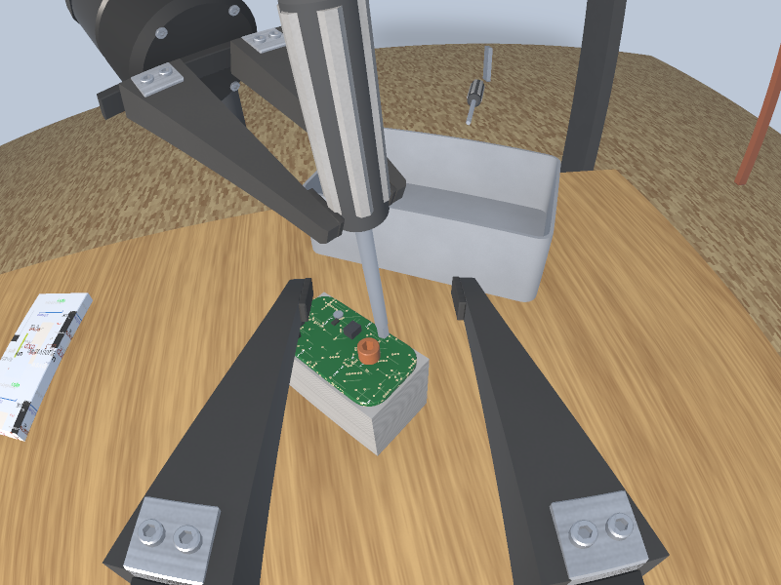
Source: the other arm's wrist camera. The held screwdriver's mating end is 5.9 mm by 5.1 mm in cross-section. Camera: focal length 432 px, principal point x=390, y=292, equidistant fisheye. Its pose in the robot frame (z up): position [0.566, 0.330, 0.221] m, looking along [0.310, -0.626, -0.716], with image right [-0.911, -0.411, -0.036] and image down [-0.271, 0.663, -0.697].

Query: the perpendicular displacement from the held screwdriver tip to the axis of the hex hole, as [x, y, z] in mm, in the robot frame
[4.5, 7.7, 0.0]

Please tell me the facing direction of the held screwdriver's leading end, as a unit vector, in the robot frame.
[0.03, -0.17, -0.98]
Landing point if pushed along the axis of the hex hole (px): x=383, y=336
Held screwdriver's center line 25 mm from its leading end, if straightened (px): x=380, y=297
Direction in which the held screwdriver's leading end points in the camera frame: [0.08, 0.56, 0.82]

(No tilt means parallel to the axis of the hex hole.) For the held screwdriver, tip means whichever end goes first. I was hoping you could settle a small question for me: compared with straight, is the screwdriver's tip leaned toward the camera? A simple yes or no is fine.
No

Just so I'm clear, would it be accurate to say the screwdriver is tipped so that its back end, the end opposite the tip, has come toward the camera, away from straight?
Yes
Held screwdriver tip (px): x=383, y=333

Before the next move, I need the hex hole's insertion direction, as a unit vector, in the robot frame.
[0.00, 0.00, -1.00]
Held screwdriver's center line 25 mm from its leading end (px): x=377, y=305
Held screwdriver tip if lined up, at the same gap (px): x=367, y=342

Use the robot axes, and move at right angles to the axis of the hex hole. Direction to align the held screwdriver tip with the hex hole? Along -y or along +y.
+y
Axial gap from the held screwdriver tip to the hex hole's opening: 0.24 cm

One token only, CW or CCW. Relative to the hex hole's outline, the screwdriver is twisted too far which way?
CW

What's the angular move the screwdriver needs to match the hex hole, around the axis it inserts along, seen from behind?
9 degrees counterclockwise

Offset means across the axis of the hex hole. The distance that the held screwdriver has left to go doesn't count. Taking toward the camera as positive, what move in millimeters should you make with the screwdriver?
4.4 mm

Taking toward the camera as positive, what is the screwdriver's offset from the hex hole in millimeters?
-4.4 mm
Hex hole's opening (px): x=368, y=345

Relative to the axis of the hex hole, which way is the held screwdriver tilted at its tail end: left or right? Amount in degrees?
4 deg left

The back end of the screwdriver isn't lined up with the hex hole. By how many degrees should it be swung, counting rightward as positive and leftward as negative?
+4°
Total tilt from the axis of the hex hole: 10 deg
